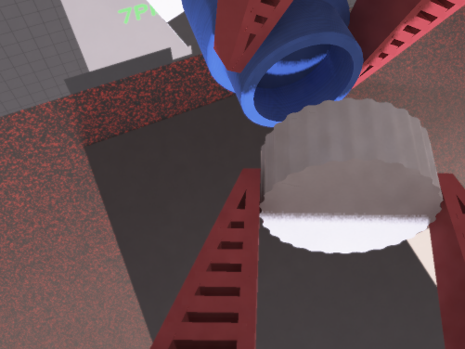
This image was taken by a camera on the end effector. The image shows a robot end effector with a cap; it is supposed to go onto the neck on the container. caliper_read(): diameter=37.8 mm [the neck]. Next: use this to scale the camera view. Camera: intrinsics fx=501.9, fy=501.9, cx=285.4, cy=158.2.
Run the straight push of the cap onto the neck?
Not yet. Swing the cap's rear end 18.4 degrees right and 12.6 degrees away from the camera, pivoting on its leading end. Then slide it straight on.
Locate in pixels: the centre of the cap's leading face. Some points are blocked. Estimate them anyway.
[344, 155]
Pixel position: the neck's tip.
[304, 85]
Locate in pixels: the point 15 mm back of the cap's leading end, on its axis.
[348, 205]
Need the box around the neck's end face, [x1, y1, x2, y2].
[244, 36, 361, 127]
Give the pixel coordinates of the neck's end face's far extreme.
[320, 115]
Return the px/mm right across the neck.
3.5
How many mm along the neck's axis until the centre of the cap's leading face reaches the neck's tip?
26 mm
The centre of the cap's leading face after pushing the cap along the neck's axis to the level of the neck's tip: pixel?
[305, 85]
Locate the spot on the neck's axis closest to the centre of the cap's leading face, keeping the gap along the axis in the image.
[343, 156]
